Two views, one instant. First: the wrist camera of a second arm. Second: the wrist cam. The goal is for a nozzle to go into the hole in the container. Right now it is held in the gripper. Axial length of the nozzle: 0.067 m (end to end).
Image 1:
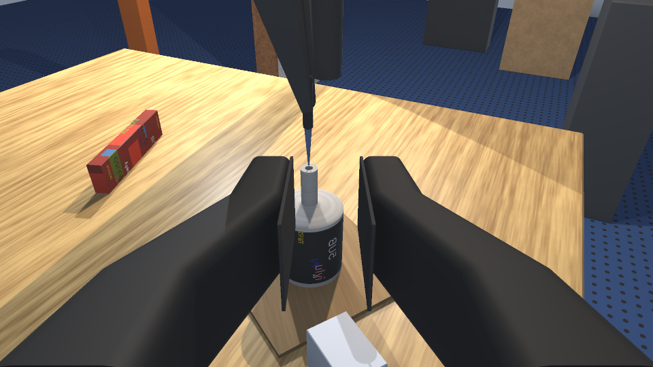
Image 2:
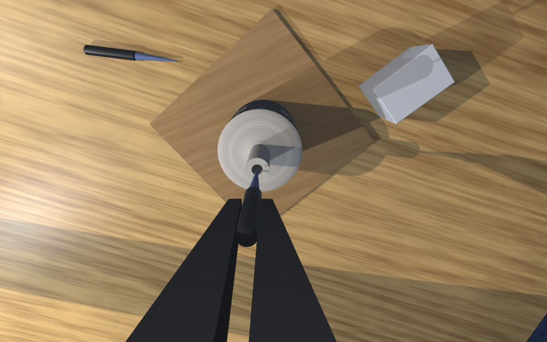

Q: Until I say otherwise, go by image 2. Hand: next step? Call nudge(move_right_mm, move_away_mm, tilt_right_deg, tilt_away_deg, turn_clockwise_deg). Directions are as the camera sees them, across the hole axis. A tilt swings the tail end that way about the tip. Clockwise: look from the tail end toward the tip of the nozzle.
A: nudge(0.0, -0.1, 0, 0, 0)
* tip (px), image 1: [308, 165]
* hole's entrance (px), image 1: [308, 168]
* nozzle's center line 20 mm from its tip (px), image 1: [308, 140]
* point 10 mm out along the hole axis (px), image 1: [308, 156]
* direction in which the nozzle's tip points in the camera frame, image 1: [-0.01, 0.83, 0.56]
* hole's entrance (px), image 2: [257, 169]
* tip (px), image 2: [256, 171]
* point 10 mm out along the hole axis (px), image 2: [256, 176]
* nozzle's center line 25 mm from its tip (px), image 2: [254, 189]
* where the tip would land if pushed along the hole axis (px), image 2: [257, 169]
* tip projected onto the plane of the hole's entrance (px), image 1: [308, 168]
